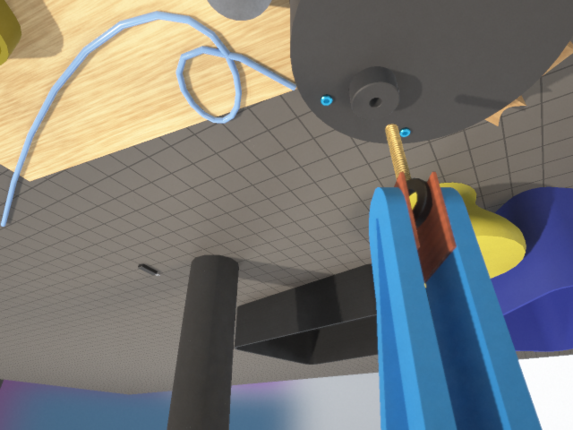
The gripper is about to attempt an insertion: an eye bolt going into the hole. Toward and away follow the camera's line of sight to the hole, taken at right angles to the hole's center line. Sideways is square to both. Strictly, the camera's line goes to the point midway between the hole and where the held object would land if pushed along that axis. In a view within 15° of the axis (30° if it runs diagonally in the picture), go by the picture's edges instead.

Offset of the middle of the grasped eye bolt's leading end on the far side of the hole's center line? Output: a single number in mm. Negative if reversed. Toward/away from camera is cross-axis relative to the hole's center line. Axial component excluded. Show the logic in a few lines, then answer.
Tip at (391, 128), hole at (375, 102)
Gap along the axis ≈ 16.1 mm
Pushed straight in, it lands at (384, 94)
Its miss has a component of 6.3 px nearer to the camera
Scale that way ≈ 2.22 px/mm
Offset = 6.3 / 2.22 = 2.8 mm
So: -2.8
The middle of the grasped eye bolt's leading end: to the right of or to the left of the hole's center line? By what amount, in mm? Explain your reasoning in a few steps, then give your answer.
Tip at (391, 128), hole at (375, 102)
Gap along the axis ≈ 16.1 mm
Pushed straight in, it lands at (384, 94)
Its miss has a component of 10.2 px to the right
Scale that way ≈ 3.07 px/mm
Offset = 10.2 / 3.07 = 3.3 mm
So: 3.3 mm right
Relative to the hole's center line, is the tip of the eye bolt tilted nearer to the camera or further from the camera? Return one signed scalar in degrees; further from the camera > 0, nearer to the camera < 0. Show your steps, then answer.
If it were straight, the eye bolt would be seen about 47° from end-on
It's seen about 39° from end-on
Its tail end leans 47 - 39 = 8° nearer to the camera, so its tip points further from the camera
So: 8
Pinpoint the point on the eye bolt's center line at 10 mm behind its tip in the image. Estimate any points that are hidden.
(396, 149)
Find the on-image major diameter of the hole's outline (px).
13
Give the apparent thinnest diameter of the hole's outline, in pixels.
9
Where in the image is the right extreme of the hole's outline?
(381, 101)
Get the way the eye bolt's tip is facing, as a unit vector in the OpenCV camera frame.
[0.03, -0.76, 0.64]
